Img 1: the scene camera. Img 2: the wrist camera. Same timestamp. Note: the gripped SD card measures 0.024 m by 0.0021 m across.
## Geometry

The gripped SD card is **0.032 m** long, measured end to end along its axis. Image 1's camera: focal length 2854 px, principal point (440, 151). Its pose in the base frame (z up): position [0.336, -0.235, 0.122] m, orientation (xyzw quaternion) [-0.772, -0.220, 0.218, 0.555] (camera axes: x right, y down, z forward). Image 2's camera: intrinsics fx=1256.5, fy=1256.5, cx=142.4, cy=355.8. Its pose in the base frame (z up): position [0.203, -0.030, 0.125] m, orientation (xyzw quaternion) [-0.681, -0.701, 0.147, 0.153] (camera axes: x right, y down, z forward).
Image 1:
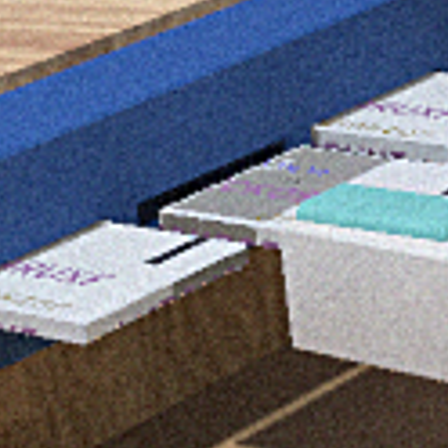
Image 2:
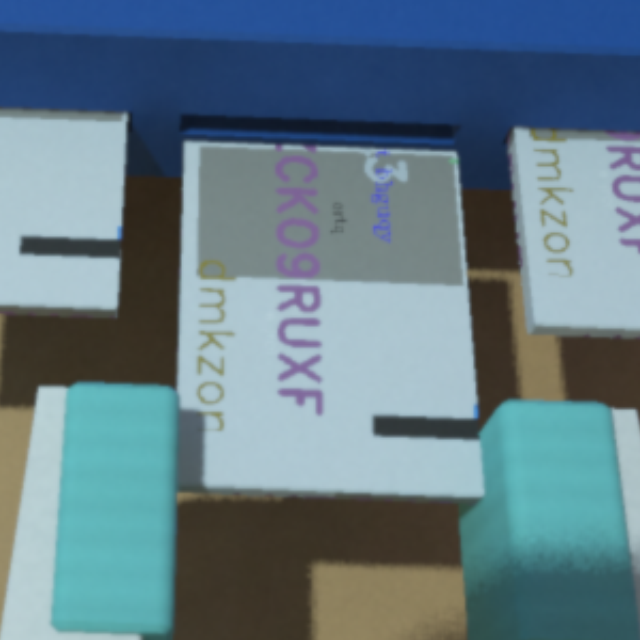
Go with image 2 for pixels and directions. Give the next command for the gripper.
It's lined up and straight, so slide it straight in.
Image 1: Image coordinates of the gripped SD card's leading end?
(231, 186)
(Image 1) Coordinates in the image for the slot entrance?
(215, 182)
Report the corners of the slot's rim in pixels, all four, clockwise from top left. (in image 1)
(136, 204), (286, 136), (289, 163), (140, 231)
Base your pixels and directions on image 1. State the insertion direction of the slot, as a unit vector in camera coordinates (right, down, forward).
[-0.80, -0.10, 0.59]
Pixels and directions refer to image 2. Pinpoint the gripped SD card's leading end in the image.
(319, 152)
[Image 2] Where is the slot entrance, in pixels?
(318, 129)
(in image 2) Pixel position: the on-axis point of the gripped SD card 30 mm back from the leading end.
(327, 471)
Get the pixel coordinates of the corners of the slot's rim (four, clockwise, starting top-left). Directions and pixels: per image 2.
(180, 113), (462, 124), (453, 144), (179, 133)
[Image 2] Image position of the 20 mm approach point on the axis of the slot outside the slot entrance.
(324, 330)
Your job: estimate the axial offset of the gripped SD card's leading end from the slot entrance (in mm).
2 mm
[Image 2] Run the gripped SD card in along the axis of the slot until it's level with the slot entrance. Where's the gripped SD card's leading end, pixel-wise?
(318, 130)
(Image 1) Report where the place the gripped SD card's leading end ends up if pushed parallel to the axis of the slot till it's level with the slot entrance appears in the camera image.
(215, 184)
